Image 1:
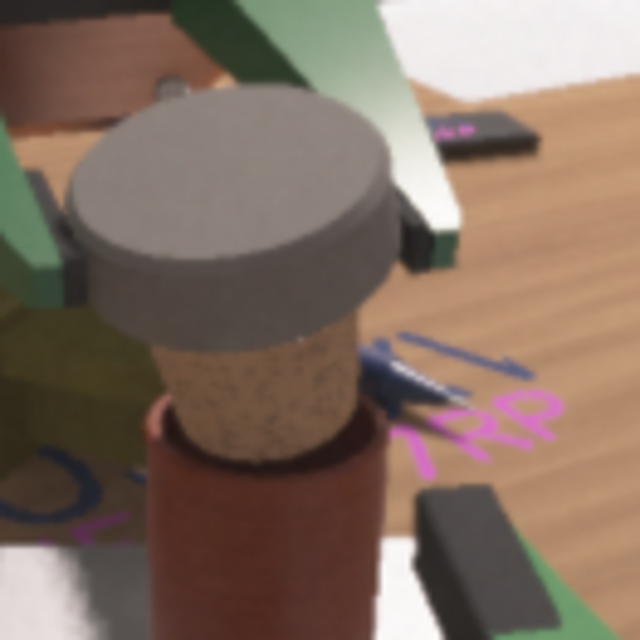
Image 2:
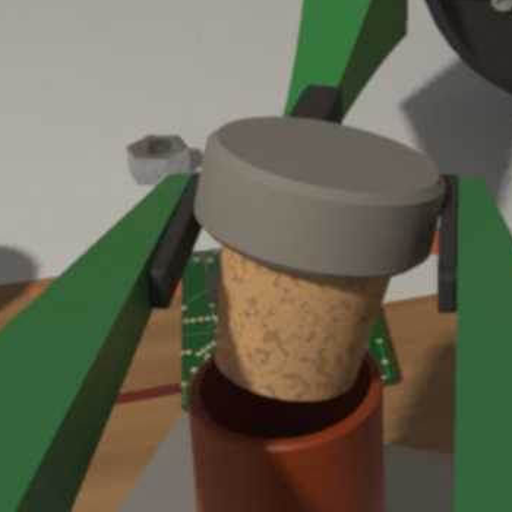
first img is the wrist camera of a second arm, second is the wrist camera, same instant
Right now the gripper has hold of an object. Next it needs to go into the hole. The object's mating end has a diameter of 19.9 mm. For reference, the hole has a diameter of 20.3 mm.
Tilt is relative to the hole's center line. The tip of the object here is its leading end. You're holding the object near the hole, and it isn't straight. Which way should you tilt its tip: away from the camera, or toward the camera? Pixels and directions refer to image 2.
away
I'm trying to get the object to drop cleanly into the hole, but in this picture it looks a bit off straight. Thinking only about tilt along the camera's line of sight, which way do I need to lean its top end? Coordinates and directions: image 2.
Toward the camera
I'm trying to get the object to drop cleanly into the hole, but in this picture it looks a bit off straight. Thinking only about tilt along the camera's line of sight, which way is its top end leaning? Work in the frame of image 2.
Away from the camera
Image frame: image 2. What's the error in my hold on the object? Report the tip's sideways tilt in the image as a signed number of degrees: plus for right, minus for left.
-13°
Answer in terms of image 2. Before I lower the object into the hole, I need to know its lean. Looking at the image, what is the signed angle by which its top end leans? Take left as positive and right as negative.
-13°
